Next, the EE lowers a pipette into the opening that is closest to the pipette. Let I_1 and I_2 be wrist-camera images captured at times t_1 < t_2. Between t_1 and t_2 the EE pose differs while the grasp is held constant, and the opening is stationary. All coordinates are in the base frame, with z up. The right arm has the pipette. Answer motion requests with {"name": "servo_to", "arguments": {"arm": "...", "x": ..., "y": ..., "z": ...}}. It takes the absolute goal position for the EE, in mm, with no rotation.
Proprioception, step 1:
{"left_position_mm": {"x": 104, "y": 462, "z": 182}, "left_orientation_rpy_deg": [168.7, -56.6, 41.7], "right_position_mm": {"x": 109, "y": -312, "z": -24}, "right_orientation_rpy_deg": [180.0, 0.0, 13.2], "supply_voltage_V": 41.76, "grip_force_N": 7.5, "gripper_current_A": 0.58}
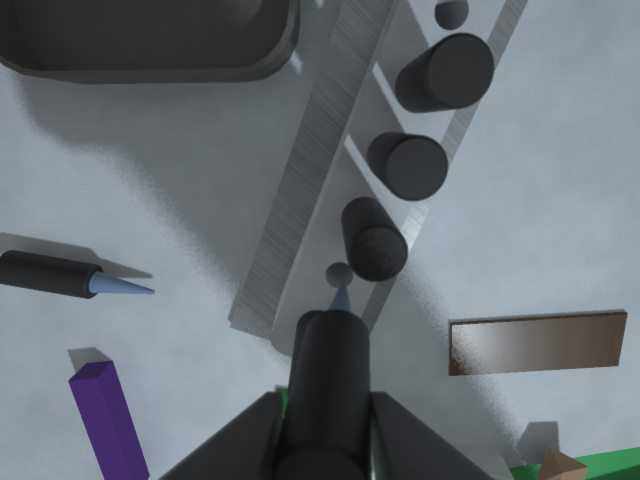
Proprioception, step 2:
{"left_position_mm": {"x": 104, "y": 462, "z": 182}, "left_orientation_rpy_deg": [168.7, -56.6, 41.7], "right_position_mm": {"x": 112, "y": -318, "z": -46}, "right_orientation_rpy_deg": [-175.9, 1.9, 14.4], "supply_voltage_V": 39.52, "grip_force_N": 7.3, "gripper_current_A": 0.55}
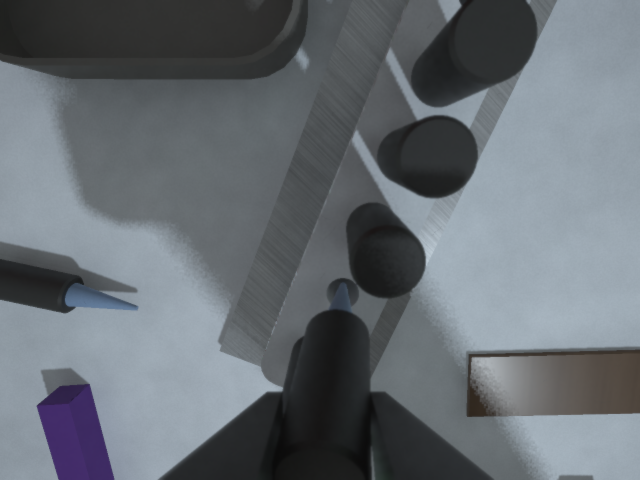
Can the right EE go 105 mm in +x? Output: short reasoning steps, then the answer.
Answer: Now at {"x": 112, "y": -318, "z": -46}
Move by {"x": 105, "y": 0, "z": 0}
x: 112 + 105 = 217
y: -318 + 0 = -318
z: -46 + 0 = -46
Answer: {"name": "servo_to", "arguments": {"arm": "right", "x": 217, "y": -318, "z": -46}}
